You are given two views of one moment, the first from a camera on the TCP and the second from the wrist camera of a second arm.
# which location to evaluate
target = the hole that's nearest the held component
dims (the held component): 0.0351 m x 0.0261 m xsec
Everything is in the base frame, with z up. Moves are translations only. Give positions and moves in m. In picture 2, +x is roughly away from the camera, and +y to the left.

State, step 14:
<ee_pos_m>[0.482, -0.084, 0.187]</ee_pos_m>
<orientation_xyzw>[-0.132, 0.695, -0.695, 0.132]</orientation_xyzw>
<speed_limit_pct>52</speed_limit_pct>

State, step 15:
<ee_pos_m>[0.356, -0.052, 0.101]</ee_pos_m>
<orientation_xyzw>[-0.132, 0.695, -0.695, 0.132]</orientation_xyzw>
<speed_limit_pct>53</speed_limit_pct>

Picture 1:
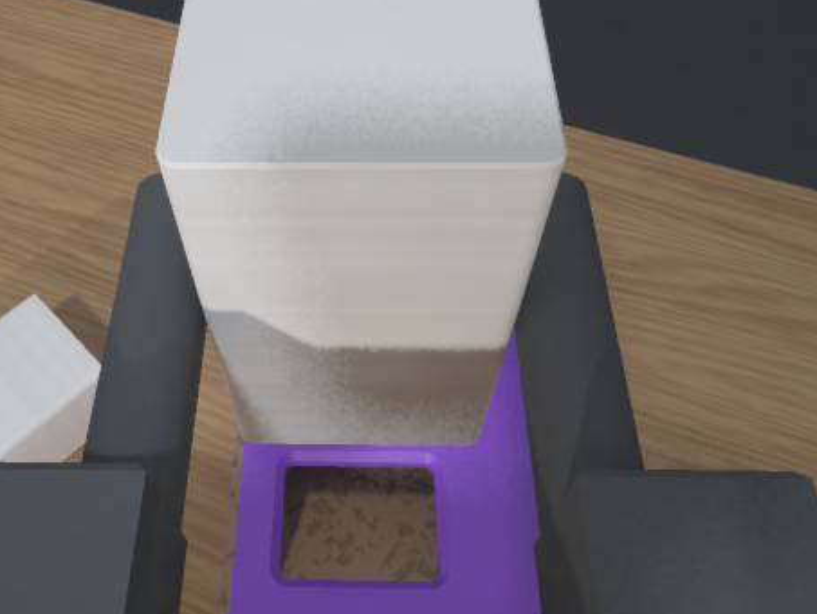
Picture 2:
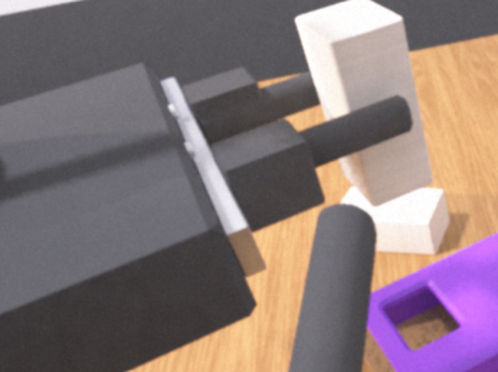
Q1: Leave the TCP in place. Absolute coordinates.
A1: [0.356, -0.052, 0.101]
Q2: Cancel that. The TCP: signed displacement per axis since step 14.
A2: [-0.126, 0.032, -0.086]
